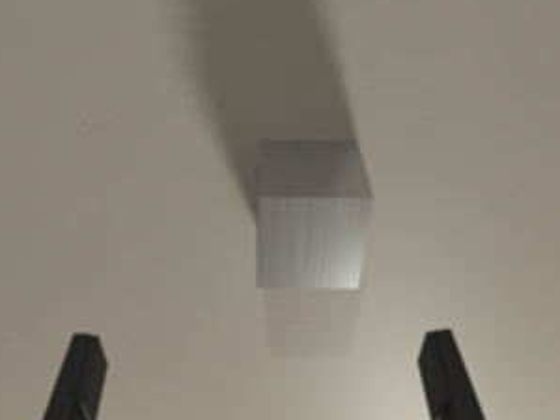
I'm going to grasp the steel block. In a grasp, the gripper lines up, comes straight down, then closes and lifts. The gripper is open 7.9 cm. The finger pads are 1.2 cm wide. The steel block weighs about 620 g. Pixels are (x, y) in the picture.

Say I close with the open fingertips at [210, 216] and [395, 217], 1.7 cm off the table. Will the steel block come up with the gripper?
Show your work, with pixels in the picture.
Way in: clear.
The fingers overlap it by 2.3 cm from their tips.
Width at the pads: 4.1 cm
Once gripped, the pads press on it head-on.
Weight: about 620 g
Center of mass: [308, 214], 0.4 cm horizontally from the middle of where it's gripped
The pads can hold that.
Answer: Yes
